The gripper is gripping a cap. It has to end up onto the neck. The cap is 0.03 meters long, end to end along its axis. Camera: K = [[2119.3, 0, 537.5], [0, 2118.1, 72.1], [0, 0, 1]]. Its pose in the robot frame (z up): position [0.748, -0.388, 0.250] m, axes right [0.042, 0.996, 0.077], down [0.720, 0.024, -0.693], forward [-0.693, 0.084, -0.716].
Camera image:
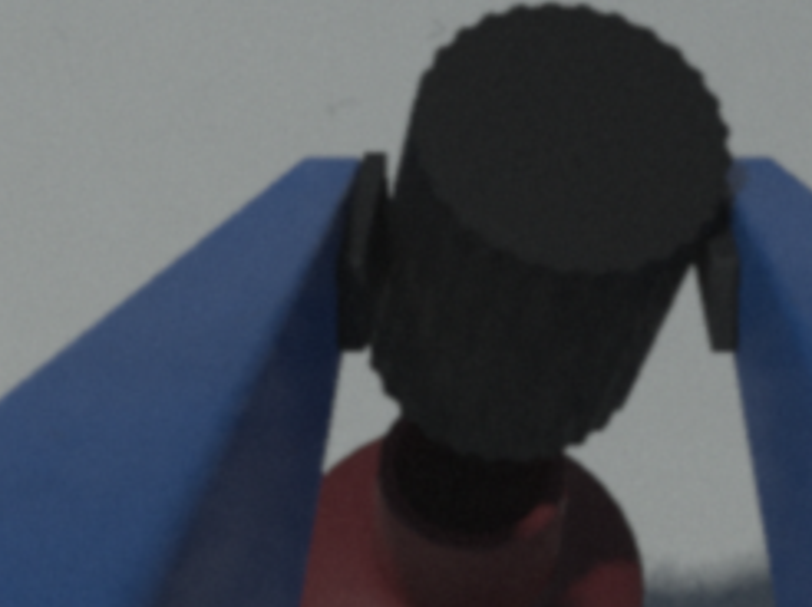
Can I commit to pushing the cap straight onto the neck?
No. Tilt the cap's upper end 7 degrees to the left and 8 degrees further from the camera, pivoting on its leading end. Move the cap 1.4 mm to the left and 4.2 mm nearer to the camera. Then slide it straight on.
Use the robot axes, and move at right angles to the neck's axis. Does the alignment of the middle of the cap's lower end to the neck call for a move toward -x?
no
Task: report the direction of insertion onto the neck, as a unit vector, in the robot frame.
[0.00, 0.00, -1.00]
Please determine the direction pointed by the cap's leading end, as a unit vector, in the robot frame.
[-0.15, -0.10, -0.98]
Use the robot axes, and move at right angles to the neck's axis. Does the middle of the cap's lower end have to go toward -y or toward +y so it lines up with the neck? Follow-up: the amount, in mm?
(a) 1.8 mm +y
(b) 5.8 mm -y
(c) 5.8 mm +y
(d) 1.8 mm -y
d
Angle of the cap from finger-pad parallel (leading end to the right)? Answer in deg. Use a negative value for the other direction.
-10
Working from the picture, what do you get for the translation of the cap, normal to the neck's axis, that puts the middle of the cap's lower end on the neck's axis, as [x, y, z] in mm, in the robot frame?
[4.1, -1.8, 0.0]
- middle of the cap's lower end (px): (503, 332)
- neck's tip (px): (473, 465)
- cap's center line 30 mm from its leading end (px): (573, 132)
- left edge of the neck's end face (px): (376, 455)
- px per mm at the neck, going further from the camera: 9.9
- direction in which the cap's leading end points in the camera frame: [-0.18, 0.57, 0.80]
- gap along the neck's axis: 13.5 mm
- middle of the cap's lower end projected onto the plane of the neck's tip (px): (493, 425)
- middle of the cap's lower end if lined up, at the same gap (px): (482, 372)
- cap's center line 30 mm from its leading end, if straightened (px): (530, 81)
